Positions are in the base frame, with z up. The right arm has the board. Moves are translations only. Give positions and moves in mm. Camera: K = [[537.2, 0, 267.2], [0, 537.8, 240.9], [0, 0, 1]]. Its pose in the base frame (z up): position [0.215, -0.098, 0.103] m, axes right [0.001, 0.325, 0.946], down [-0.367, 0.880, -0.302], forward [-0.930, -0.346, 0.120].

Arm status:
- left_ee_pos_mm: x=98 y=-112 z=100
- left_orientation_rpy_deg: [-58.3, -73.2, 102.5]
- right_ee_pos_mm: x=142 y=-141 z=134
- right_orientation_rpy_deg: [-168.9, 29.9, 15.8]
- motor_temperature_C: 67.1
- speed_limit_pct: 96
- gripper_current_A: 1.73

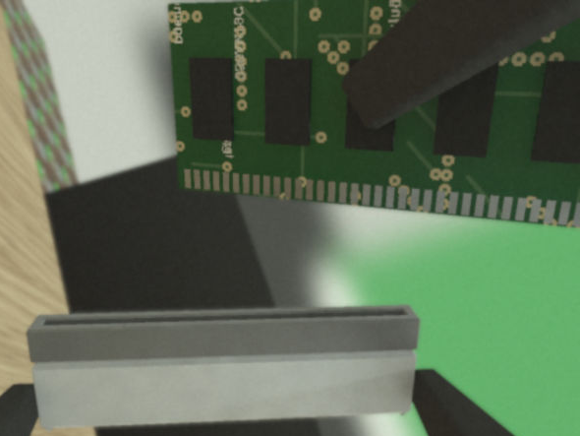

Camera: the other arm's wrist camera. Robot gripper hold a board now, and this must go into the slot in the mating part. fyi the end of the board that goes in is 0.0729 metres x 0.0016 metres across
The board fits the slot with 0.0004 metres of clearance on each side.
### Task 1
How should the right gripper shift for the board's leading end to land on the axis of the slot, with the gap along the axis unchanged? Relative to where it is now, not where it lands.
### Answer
x=-8 y=-15 z=-22

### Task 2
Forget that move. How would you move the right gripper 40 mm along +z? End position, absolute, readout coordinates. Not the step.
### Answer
x=142 y=-141 z=174
